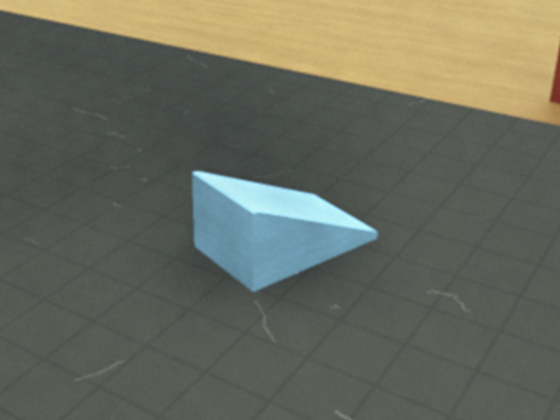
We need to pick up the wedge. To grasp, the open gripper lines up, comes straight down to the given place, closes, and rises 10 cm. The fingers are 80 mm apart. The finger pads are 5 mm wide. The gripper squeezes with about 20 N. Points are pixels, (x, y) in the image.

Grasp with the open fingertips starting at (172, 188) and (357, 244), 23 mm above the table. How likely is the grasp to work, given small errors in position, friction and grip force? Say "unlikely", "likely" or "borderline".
borderline
